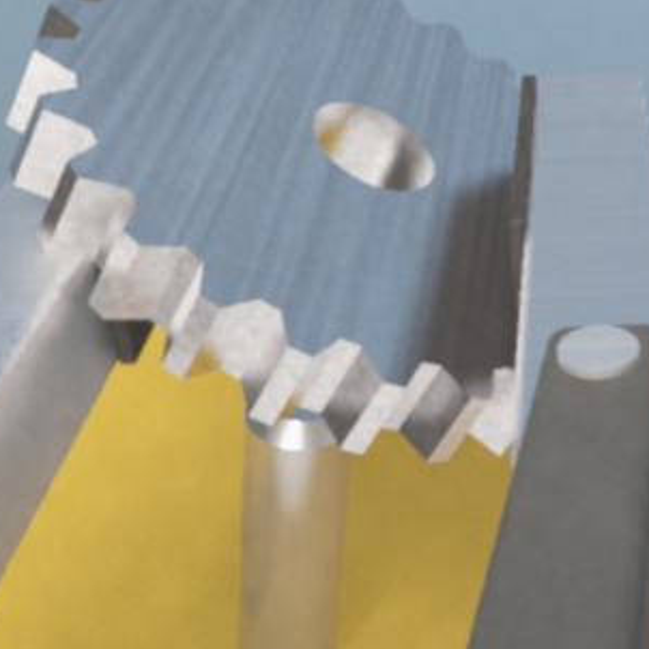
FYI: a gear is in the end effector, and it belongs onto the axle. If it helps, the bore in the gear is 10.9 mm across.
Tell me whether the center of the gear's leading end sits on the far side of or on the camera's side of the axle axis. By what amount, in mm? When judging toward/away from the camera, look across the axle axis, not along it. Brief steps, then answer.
Leading end at (339, 207), axle at (301, 398)
Gap along the axis ≈ 23.0 mm
Pushed straight on, it lands at (324, 416)
Its miss has a component of 17.4 px towards the camera
Scale that way ≈ 6.73 px/mm
Offset = 17.4 / 6.73 = 2.6 mm
So: camera's side, 2.6 mm
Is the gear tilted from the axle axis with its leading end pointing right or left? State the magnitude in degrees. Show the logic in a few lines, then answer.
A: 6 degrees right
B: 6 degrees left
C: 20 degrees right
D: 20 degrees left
Leading end at (339, 207)
10 mm back along its center line: (389, 120)
If it were straight, that would be at (346, 102)
The difference has a component of 43.2 px right
At about 12.37 px/mm, that's 43.2 / 12.37 = 3.5 mm
Its tail end leans asin(3.5 / 10) = 20° that way, so its leading end points left
So: D
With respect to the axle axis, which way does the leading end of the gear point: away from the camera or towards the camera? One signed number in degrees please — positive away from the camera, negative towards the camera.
7
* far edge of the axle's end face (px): (303, 375)
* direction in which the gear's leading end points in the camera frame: [-0.50, 0.71, 0.50]
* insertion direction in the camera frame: [-0.15, 0.85, 0.50]
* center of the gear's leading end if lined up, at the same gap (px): (314, 190)
